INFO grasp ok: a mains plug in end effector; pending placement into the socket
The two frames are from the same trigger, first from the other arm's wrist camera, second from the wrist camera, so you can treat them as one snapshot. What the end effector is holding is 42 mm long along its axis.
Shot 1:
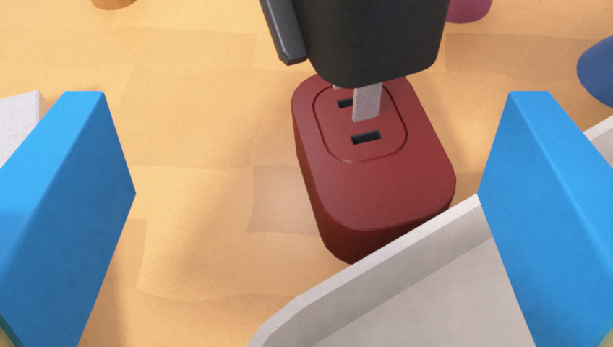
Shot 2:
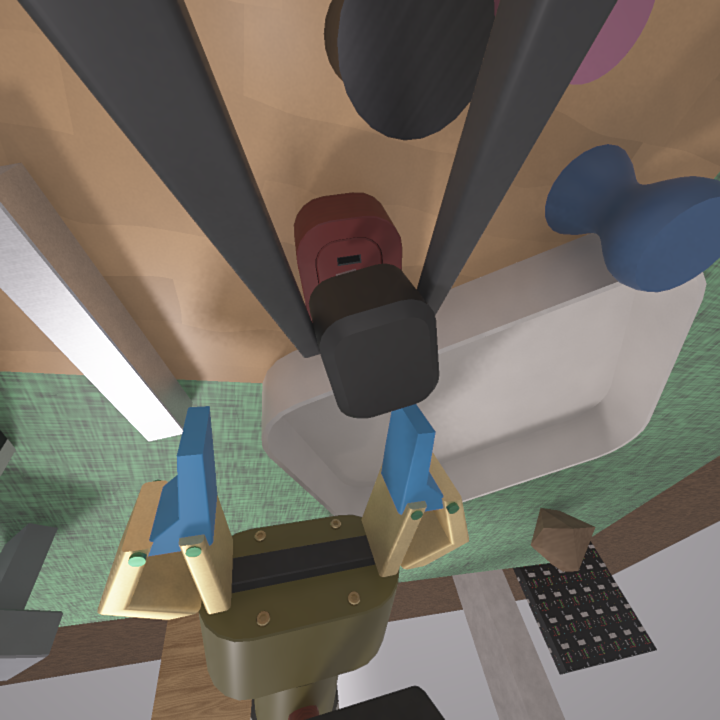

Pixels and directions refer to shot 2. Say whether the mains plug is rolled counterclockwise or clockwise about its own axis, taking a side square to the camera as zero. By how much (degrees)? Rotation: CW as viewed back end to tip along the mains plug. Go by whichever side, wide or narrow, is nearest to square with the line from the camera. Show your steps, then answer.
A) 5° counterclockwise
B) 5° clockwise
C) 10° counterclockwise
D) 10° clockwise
Across its tip, its midline runs from (340, 293) to (359, 288)
Square to the camera, that would run from (341, 295) to (359, 286)
So it's rolled about 10° clockwise
=> D
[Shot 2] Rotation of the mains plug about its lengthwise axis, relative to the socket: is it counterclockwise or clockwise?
Counterclockwise
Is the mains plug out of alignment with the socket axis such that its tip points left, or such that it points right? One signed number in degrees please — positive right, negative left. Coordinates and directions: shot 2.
-4
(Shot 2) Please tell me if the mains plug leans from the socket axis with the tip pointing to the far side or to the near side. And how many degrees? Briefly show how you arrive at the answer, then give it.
If it were straight, the mains plug would be seen about 34° from end-on
It's seen about 29° from end-on
Its back end leans 34 - 29 = 5° to the near side, so its tip points to the far side
=> Far side, 5°
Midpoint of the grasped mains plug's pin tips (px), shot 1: (354, 101)
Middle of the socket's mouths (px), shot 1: (358, 118)
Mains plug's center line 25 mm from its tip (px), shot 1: (361, 13)
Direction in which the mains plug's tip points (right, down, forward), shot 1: [0.02, 0.63, 0.77]
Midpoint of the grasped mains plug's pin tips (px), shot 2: (350, 291)
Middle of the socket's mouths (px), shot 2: (350, 277)
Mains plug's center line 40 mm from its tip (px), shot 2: (385, 368)
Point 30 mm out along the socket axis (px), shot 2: (368, 333)
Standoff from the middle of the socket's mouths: 7.6 mm
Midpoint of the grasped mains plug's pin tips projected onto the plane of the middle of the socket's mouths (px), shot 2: (346, 278)
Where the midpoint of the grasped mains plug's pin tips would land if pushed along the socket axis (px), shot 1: (353, 120)
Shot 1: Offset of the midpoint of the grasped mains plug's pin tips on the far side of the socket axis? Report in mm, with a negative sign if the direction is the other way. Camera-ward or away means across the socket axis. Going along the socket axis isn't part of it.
-0.8
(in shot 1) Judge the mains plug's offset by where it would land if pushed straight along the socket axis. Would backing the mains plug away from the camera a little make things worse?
No
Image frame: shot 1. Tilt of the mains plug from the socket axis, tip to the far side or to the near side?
Near side
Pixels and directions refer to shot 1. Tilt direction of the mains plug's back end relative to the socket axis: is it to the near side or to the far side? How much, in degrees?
Far side, 6°
